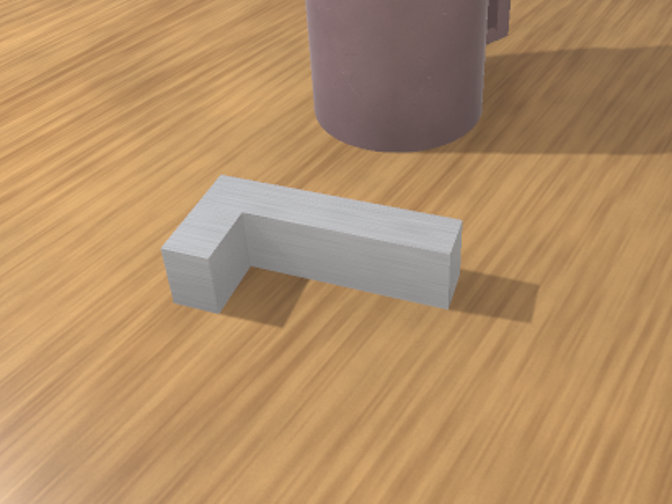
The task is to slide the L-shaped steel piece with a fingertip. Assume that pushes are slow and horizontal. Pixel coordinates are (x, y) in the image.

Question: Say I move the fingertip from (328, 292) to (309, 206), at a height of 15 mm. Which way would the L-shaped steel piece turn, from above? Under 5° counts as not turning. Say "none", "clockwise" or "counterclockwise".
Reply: counterclockwise
